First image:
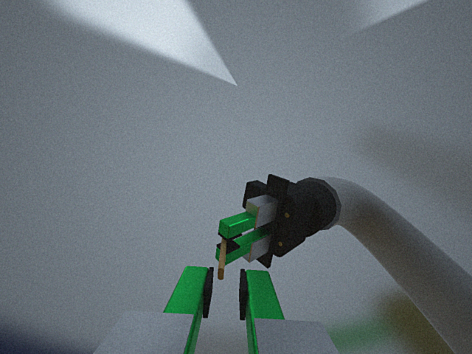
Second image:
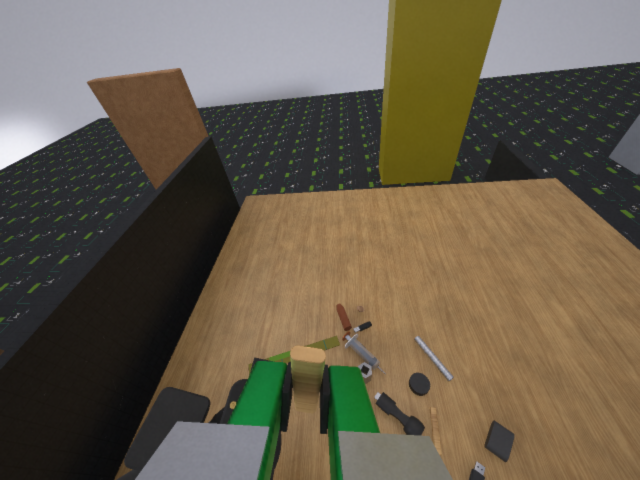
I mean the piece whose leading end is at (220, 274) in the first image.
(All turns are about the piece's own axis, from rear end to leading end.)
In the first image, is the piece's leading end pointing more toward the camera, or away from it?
toward
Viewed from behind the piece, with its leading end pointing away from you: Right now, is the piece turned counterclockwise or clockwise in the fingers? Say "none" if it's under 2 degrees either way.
clockwise
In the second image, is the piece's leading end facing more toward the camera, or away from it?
away
